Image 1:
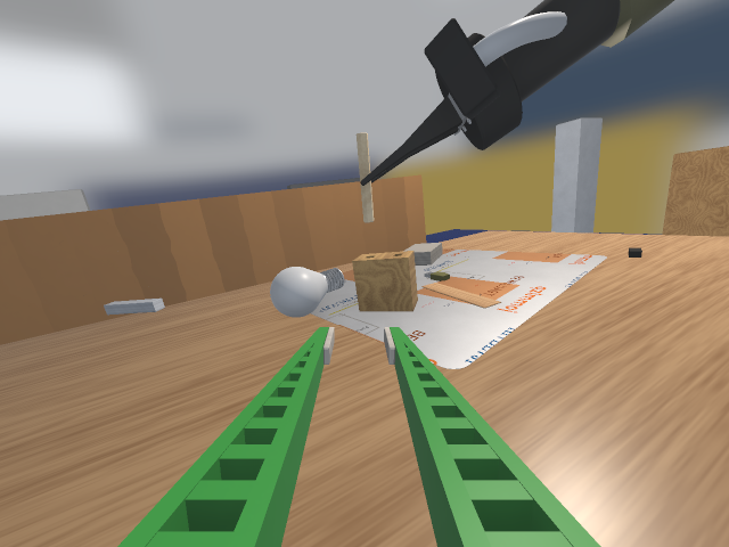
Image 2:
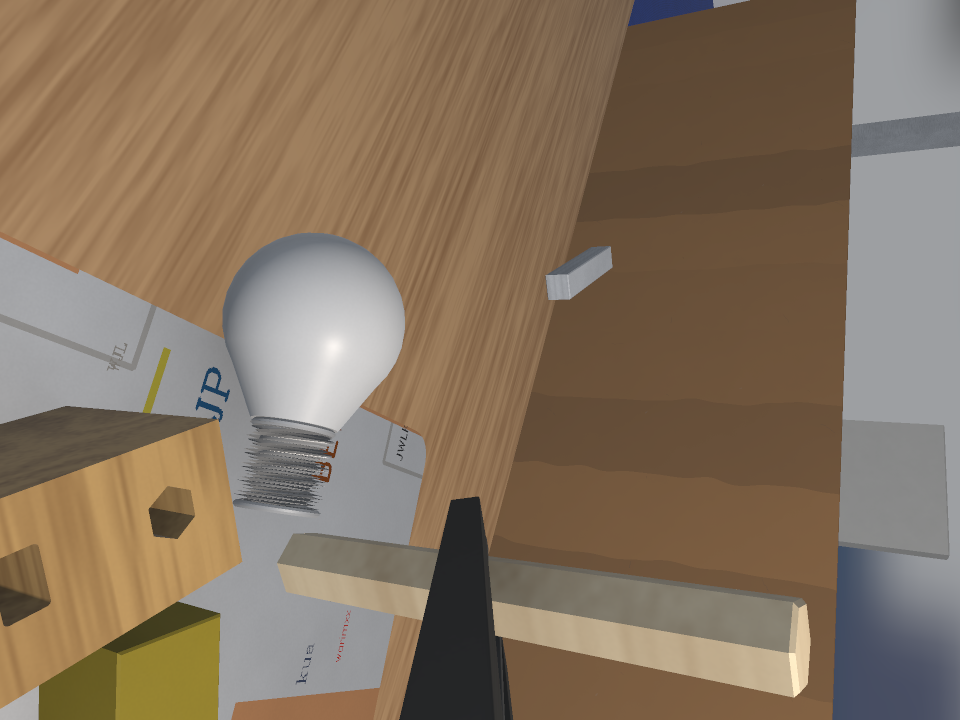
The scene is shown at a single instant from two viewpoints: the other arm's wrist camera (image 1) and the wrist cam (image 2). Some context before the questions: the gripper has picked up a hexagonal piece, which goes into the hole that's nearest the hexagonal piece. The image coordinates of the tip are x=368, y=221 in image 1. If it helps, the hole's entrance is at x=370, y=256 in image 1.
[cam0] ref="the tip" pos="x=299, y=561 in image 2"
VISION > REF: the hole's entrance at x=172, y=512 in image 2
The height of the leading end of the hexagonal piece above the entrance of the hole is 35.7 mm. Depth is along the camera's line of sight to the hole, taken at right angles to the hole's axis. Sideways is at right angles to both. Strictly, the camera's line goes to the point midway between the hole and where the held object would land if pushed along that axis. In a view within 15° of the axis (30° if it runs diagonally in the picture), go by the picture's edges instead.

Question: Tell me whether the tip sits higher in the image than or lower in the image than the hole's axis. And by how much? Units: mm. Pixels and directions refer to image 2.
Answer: 4 mm lower
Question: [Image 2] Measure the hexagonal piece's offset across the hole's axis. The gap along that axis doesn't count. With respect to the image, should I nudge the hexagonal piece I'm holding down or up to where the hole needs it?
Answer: up
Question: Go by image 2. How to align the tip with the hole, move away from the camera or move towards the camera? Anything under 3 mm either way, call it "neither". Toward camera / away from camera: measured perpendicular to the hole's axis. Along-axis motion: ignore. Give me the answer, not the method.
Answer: neither
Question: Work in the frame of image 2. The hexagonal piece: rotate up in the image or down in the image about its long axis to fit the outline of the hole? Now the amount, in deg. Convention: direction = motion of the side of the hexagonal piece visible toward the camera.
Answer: 6 degrees up
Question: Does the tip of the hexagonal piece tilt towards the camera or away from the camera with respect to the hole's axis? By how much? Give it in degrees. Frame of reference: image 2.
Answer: 6 degrees away
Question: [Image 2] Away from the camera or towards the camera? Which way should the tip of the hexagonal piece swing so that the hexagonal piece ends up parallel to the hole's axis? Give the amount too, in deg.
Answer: 6 degrees towards
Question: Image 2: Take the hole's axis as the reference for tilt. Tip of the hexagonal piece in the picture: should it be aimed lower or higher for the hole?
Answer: higher
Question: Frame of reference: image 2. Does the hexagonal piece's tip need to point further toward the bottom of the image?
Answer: No
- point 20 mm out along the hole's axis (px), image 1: x=367, y=237
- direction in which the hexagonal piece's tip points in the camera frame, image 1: [0.09, 0.93, 0.37]
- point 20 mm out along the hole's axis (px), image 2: x=243, y=526
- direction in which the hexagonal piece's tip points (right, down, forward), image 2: [-0.83, 0.04, 0.55]
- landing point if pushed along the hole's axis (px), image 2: x=165, y=533
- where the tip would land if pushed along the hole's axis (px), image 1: x=373, y=256
